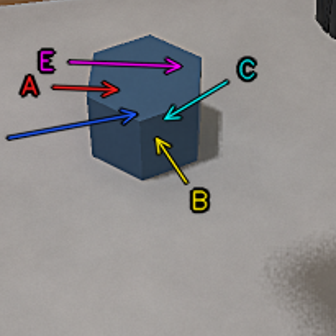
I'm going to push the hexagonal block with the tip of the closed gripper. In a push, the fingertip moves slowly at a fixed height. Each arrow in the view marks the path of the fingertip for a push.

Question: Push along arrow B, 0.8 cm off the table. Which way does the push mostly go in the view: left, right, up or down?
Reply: up

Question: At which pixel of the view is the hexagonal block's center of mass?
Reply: (146, 107)

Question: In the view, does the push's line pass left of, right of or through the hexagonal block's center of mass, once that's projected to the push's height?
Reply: Through it

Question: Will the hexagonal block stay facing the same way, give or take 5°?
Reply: Yes.
